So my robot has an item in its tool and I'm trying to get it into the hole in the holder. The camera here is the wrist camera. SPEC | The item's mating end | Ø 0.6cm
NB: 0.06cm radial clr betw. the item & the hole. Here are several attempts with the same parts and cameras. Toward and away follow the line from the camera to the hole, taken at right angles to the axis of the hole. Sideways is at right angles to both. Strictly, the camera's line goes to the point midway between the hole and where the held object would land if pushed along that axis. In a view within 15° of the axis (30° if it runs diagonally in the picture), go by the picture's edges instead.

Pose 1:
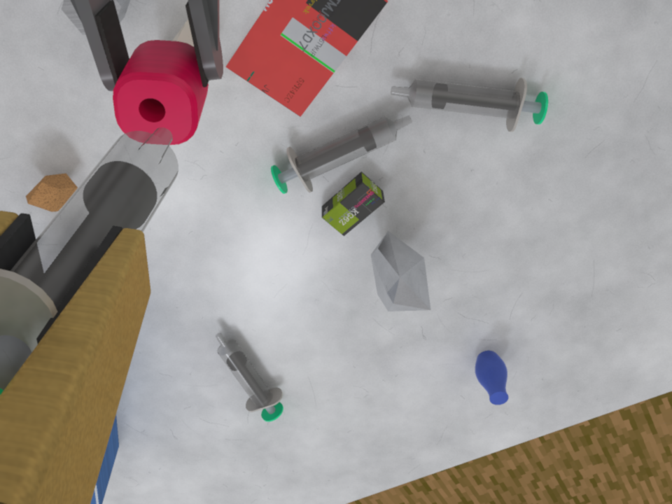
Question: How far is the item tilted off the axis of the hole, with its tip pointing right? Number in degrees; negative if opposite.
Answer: 8
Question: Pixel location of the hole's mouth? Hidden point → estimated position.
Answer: (152, 110)
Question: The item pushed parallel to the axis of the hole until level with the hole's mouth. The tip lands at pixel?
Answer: (172, 111)

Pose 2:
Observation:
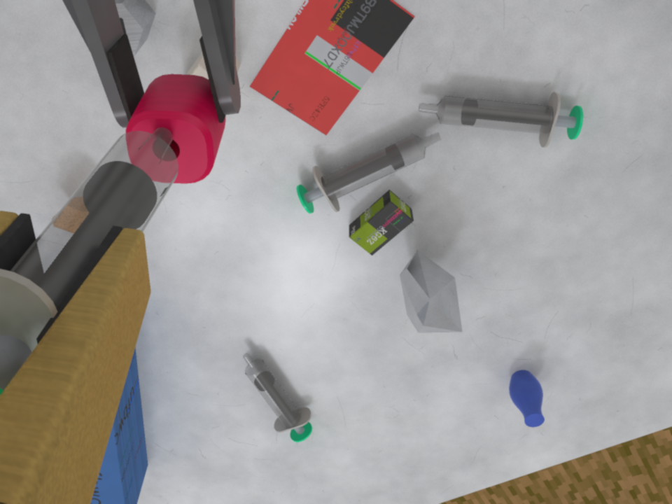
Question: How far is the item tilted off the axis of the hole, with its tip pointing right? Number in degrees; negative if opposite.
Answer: 6
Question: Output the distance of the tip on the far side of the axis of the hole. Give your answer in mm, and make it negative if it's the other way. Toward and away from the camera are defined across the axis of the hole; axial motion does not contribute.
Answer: -4
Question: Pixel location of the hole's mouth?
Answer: (166, 149)
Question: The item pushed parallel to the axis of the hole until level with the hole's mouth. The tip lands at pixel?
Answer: (163, 135)
